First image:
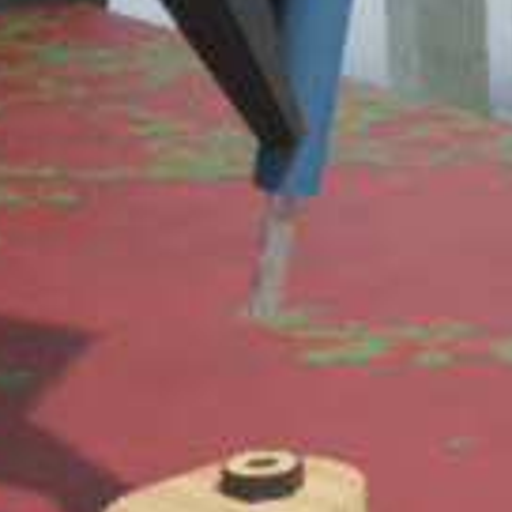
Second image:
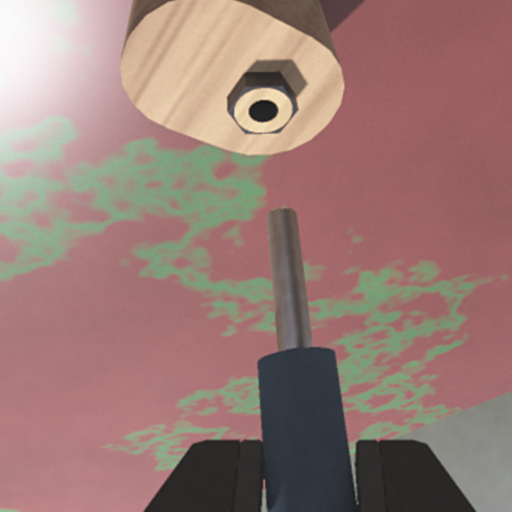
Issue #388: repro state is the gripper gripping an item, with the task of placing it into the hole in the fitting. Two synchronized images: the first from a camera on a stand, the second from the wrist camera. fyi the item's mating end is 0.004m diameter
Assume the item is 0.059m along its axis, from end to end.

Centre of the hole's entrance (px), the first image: (261, 463)
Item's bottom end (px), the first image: (262, 319)
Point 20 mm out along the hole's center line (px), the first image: (253, 315)
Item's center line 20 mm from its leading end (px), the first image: (288, 172)
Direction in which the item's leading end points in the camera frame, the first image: [-0.20, 0.96, 0.21]
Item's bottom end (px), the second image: (281, 211)
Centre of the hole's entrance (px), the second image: (263, 111)
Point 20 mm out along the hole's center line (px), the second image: (276, 210)
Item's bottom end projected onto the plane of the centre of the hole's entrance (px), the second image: (268, 115)
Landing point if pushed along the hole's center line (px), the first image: (270, 461)
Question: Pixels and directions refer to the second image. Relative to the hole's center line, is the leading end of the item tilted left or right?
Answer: Right
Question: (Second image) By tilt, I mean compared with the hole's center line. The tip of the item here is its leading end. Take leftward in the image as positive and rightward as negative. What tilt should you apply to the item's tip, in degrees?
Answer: 1.6°
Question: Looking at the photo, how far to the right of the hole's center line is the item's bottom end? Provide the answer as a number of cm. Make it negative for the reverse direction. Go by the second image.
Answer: 0.07
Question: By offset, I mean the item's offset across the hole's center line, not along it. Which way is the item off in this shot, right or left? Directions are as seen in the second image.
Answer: It's off to the right.
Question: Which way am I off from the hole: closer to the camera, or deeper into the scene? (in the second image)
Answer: Deeper into the scene.
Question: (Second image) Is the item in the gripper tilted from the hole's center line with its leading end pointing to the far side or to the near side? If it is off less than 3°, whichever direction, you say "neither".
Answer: Near side
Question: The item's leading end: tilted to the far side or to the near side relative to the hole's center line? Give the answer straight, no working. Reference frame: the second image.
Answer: Near side
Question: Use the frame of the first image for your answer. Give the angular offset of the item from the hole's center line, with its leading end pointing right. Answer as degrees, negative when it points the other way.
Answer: -12.3
